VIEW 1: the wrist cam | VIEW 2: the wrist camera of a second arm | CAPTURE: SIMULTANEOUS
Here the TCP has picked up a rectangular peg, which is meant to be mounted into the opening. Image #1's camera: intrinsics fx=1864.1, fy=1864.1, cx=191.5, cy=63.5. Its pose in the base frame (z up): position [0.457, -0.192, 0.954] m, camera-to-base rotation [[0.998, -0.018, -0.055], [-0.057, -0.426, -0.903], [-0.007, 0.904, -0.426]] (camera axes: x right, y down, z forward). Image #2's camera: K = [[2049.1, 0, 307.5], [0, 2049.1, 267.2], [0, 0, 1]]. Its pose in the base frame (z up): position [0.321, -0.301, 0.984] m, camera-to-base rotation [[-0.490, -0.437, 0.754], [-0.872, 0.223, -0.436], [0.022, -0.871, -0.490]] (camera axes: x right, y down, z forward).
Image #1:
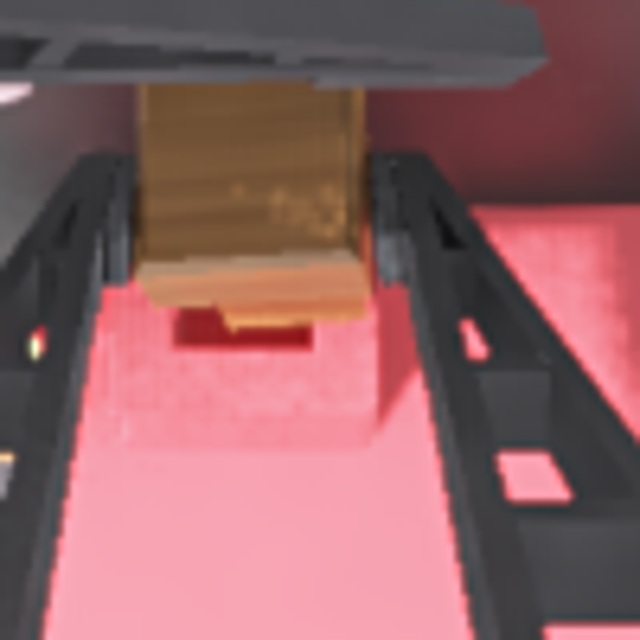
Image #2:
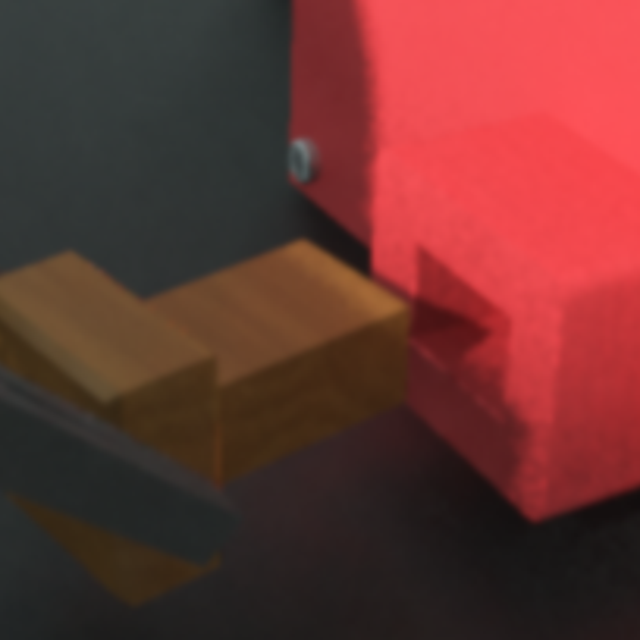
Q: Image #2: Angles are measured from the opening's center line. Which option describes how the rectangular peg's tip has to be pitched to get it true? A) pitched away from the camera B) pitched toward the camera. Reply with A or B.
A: B
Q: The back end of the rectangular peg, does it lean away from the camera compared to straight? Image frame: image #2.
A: No
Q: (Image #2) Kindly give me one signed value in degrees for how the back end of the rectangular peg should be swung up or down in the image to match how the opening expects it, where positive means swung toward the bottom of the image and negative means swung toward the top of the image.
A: -6°
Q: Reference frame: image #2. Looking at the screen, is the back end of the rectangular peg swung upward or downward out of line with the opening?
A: downward
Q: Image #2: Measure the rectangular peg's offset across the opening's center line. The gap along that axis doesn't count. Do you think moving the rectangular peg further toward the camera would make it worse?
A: No
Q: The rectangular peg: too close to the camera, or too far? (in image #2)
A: Too far
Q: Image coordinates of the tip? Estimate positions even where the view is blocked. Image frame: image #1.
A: [299, 282]
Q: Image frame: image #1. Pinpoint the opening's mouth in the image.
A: [242, 304]
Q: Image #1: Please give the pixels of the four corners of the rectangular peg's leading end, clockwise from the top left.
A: [237, 249], [360, 241], [363, 317], [237, 324]
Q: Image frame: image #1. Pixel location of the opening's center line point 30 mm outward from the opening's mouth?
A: [232, 209]
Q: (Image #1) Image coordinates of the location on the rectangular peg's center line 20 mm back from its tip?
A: [267, 214]
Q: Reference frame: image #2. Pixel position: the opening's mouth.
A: [457, 329]
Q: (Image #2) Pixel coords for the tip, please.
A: [359, 317]
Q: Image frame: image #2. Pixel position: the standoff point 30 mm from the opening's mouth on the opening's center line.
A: [156, 414]
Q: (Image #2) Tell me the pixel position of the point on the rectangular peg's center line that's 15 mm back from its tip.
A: [226, 372]
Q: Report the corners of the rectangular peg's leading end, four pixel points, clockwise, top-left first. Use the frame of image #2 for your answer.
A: [313, 246], [409, 307], [407, 389], [313, 326]
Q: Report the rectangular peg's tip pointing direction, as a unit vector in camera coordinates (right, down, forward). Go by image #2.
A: [0.79, -0.31, 0.53]
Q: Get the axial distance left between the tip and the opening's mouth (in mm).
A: 6.5
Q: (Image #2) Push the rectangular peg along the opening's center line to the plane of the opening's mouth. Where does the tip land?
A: [420, 300]
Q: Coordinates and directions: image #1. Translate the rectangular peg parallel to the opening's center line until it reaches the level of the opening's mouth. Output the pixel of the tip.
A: [299, 301]
